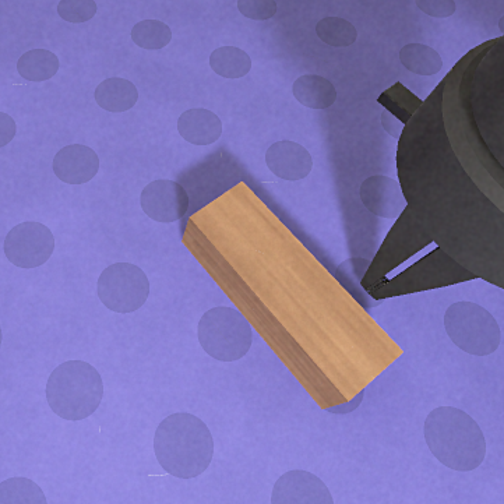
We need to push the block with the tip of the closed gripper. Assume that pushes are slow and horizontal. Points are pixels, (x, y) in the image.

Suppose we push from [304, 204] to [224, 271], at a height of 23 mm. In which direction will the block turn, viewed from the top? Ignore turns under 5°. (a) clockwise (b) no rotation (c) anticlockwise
c
